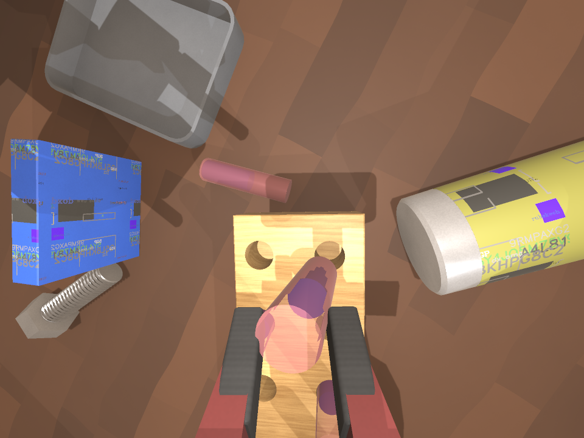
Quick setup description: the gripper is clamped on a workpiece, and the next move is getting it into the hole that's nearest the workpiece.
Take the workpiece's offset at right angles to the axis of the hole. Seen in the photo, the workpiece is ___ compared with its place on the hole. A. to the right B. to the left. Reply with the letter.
B
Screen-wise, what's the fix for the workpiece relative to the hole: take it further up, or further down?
Take it further up on the screen.
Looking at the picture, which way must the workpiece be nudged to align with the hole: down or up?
Up
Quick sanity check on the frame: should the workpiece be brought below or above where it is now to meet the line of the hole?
Above
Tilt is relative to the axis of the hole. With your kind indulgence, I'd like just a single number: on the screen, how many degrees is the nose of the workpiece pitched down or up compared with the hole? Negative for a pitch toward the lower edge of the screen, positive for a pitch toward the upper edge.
-2°
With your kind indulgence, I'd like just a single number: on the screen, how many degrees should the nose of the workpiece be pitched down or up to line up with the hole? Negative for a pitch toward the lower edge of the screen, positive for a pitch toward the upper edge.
+2°
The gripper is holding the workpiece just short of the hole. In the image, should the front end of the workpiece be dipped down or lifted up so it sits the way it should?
up
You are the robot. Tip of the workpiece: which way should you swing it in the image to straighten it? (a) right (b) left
b
